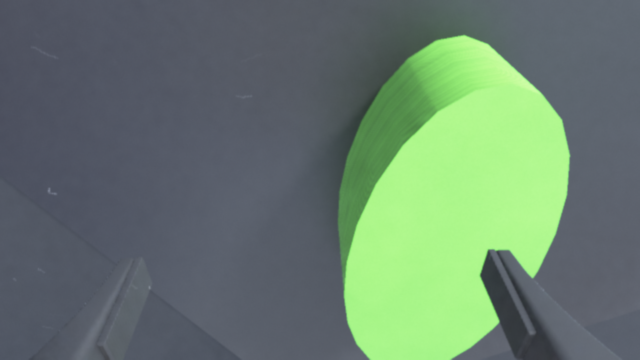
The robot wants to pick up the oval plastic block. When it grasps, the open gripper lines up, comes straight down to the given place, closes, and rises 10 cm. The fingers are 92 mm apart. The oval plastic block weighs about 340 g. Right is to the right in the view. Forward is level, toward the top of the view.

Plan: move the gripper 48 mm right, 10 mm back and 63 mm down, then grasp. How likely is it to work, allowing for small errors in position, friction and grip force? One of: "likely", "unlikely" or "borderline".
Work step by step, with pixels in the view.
Open fingertips: (319, 167) and (540, 163)
Their height above the table: 10 mm
Way in: clear.
The fingers overlap it by 34 mm from their tips.
Width at the pads: 71 mm
Once gripped, the pads press on it about 10° from head-on.
Weight: about 340 g
Center of mass: (430, 227), 24 mm horizontally from the middle of where it's gripped
The pads can hold that.
Answer: likely

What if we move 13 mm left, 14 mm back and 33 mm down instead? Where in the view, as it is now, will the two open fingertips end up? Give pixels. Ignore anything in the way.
(149, 227) and (406, 221)

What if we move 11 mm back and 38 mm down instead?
(188, 209) and (440, 203)

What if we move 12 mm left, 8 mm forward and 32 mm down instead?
(134, 178) and (418, 172)

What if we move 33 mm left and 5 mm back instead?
(32, 284) and (361, 276)
